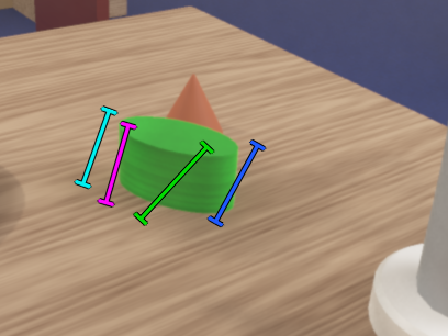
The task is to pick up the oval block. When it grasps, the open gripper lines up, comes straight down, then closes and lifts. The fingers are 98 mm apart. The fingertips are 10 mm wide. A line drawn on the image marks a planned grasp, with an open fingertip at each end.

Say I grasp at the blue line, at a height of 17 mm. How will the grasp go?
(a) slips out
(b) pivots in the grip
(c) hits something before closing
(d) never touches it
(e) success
a
